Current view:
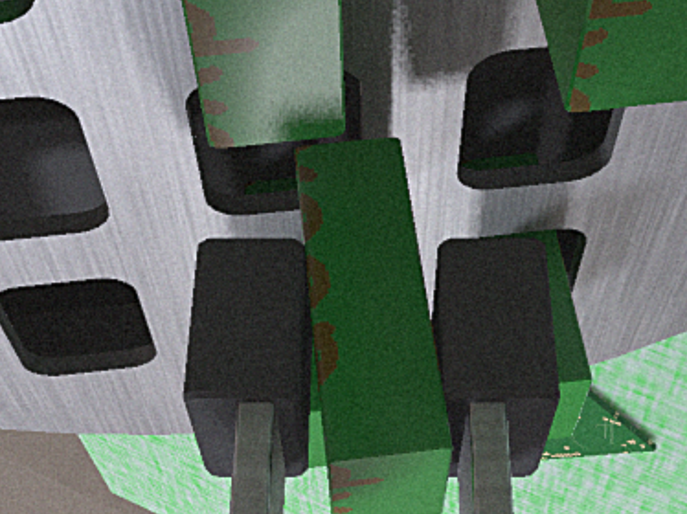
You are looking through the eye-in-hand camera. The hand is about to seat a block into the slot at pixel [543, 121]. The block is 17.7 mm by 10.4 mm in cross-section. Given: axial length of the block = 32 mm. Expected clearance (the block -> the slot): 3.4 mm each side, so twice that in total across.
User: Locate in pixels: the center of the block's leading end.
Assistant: [348, 189]

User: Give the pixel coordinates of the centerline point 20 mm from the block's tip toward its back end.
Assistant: [372, 368]

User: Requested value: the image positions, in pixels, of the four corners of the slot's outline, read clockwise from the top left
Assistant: [469, 53], [646, 36], [605, 177], [454, 193]

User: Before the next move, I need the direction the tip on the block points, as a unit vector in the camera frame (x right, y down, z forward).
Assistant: [-0.12, -0.81, 0.58]

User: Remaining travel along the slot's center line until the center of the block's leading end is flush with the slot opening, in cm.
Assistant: 0.4 cm

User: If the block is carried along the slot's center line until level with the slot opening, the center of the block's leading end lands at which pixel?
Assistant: [344, 156]

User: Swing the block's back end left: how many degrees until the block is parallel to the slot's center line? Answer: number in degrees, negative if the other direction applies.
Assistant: 0
